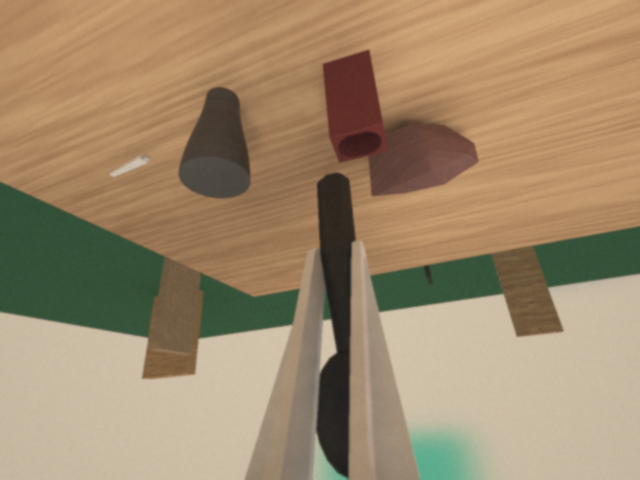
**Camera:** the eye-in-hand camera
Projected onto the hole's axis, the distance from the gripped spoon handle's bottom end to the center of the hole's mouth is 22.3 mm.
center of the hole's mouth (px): x=359, y=145
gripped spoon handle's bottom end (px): x=332, y=177
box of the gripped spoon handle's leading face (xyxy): [322, 172, 342, 182]
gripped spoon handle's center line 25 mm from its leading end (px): x=335, y=219
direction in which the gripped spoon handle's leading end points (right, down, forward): [-0.04, -0.88, 0.48]
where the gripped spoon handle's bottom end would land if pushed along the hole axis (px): x=329, y=143
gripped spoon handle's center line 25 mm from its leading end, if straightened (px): x=336, y=220
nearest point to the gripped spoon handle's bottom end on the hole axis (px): x=364, y=178
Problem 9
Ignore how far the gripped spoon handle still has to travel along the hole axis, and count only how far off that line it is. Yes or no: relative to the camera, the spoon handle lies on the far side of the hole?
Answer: No
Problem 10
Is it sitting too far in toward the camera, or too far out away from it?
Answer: Too far in toward the camera
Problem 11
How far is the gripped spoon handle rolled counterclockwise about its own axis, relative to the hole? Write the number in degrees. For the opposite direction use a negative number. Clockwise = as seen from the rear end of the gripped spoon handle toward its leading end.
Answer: 0
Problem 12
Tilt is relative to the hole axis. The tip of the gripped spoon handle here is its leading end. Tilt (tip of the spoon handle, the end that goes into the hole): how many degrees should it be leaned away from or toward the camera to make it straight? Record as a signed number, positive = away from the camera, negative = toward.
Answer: -3°
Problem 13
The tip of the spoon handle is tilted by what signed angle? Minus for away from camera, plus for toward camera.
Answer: -3°
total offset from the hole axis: 16.6 mm
